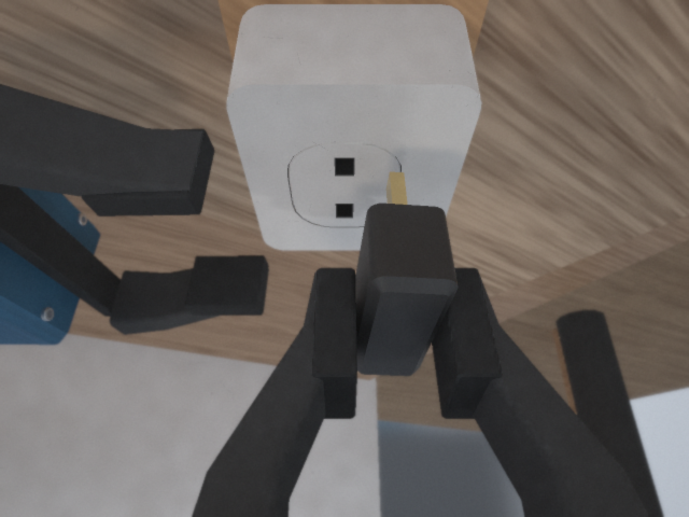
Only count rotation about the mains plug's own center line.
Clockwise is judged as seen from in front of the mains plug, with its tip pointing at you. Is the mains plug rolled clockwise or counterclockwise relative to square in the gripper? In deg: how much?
Counterclockwise, 5°

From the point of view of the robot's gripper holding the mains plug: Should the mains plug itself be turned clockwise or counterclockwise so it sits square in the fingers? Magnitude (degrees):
Counterclockwise, 5°

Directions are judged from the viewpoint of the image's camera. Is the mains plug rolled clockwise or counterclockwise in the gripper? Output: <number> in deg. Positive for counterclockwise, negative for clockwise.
-5

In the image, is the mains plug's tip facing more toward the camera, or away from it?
Away

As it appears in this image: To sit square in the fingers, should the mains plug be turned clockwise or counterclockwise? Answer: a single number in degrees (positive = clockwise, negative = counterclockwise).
-5
